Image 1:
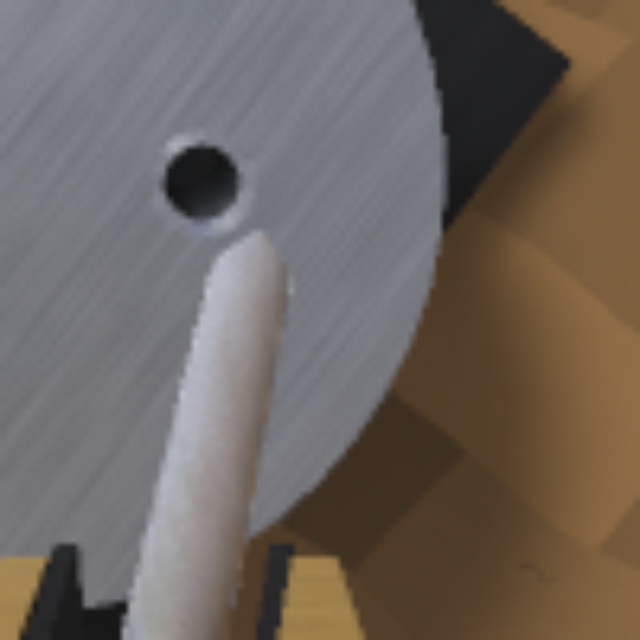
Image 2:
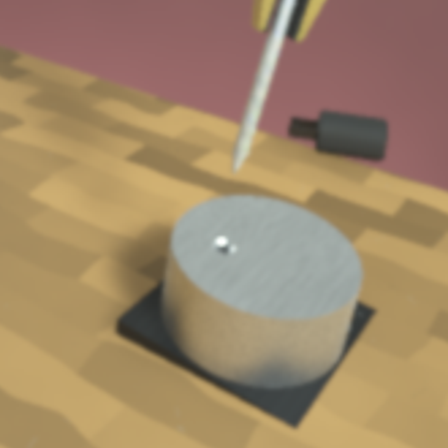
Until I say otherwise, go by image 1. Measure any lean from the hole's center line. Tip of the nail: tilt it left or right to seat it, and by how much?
Left by 10°
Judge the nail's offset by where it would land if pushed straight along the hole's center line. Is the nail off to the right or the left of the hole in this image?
The right
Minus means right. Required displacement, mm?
1.6 mm
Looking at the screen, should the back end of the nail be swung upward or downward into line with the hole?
upward
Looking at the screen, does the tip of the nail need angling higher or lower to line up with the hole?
Lower
